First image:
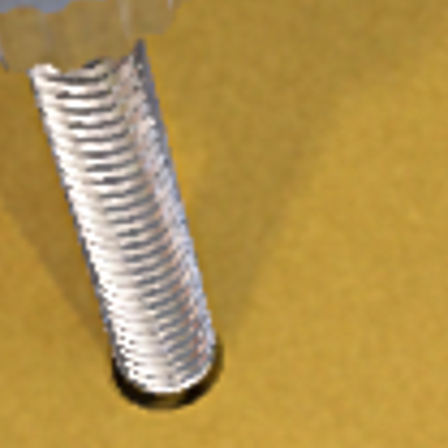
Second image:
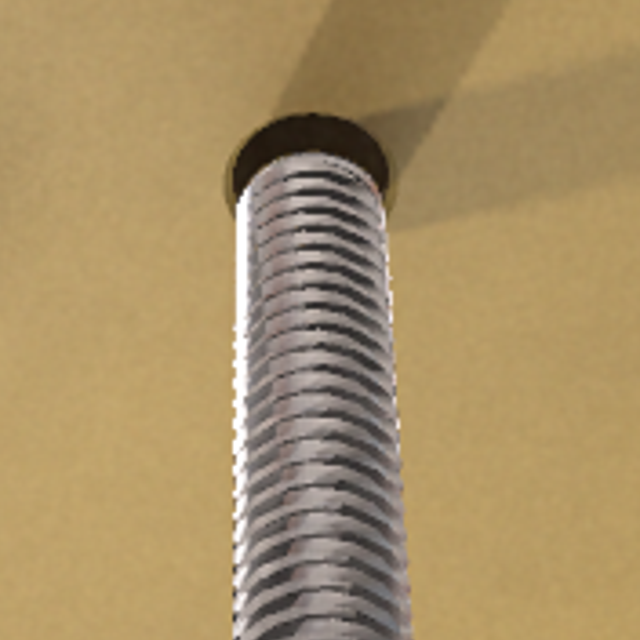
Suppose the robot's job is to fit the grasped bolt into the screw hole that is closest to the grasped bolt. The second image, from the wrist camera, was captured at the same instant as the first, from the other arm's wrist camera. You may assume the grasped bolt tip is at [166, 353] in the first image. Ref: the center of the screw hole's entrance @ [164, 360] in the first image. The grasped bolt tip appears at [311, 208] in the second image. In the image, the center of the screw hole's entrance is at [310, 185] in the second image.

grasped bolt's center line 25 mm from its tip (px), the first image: [132, 227]
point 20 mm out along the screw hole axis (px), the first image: [137, 262]
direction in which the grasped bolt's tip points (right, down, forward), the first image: [0.00, 0.45, 0.89]
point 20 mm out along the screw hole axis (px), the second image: [315, 347]
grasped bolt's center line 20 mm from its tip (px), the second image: [315, 373]
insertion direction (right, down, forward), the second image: [0.01, -0.73, 0.68]
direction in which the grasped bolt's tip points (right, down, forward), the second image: [0.01, -0.73, 0.68]
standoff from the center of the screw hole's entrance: 2.1 mm
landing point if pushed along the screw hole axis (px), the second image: [310, 192]
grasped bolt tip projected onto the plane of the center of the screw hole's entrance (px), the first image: [169, 363]
